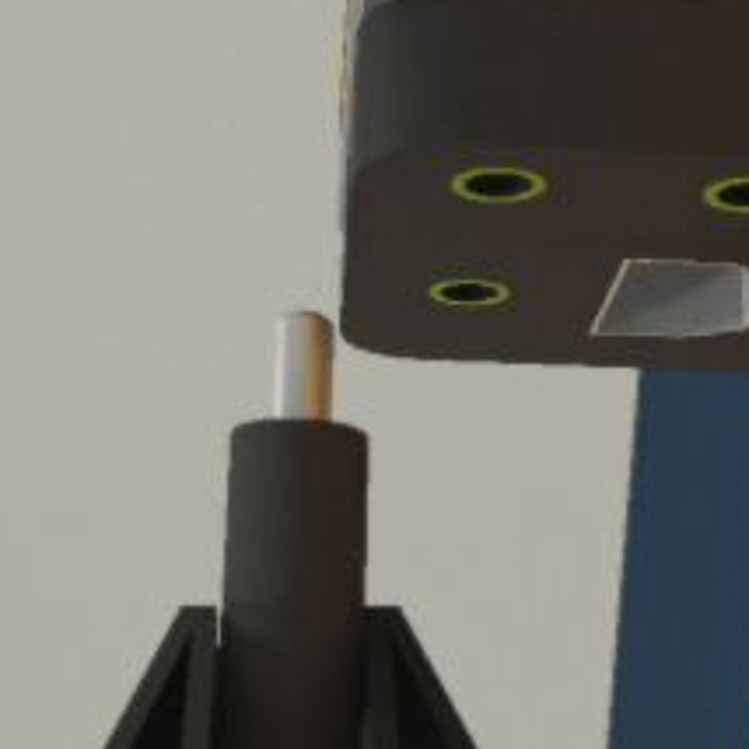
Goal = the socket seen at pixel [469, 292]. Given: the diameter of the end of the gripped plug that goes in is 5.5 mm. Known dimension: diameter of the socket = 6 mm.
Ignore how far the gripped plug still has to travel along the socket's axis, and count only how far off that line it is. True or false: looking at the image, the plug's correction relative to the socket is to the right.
True
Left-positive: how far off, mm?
16 mm
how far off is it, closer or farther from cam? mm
closer, 18 mm
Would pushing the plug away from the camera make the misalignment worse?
No
